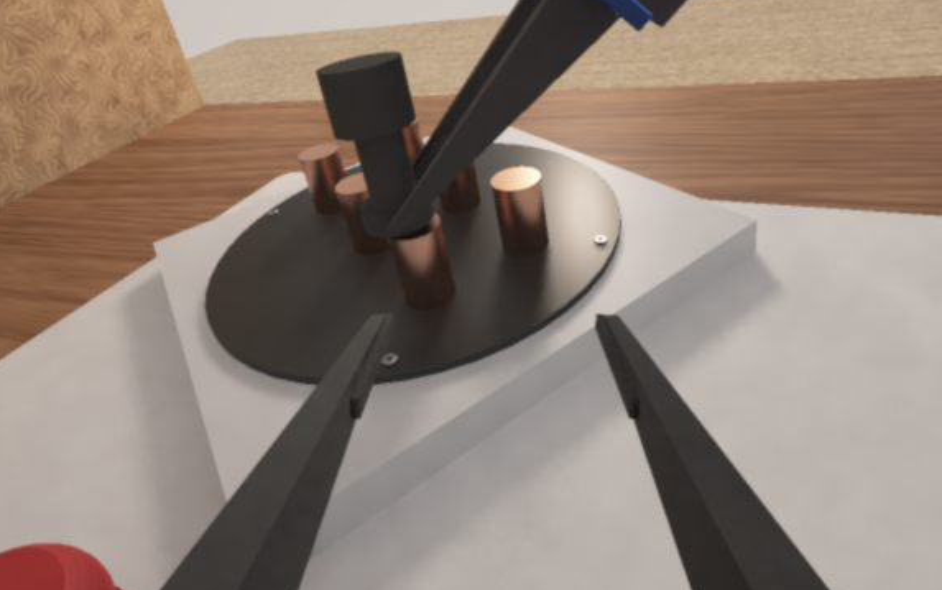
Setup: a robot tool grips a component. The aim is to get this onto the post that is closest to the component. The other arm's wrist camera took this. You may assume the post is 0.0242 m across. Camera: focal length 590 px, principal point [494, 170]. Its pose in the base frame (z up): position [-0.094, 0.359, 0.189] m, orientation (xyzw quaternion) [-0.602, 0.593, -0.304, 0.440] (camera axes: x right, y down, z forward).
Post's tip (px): [413, 225]
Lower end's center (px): [400, 220]
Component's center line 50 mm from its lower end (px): [372, 112]
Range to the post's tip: 26.5 cm
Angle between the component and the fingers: 48 degrees
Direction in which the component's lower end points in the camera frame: [0.17, 0.92, 0.36]
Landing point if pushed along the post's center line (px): [401, 226]
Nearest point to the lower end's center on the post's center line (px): [411, 219]
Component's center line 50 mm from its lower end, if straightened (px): [372, 115]

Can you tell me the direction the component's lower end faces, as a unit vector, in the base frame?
[-0.07, -0.02, -1.00]

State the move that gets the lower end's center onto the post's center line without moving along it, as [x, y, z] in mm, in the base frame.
[0.5, -5.1, 0.0]

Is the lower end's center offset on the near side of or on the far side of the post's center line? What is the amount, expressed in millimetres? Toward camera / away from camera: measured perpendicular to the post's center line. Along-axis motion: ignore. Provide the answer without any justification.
Far side, 1.4 mm

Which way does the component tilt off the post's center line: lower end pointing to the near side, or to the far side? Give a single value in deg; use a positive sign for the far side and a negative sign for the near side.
-4

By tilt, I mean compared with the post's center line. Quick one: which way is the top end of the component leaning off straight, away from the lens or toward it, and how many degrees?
Away from the lens, 4°
